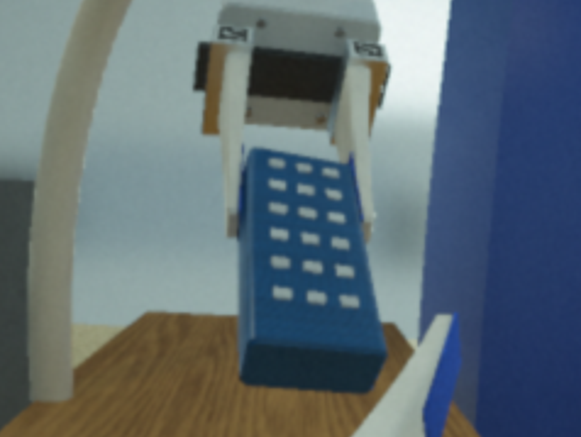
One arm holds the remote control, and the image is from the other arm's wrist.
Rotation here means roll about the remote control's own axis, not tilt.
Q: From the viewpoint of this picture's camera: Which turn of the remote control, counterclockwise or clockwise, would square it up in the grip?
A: counterclockwise
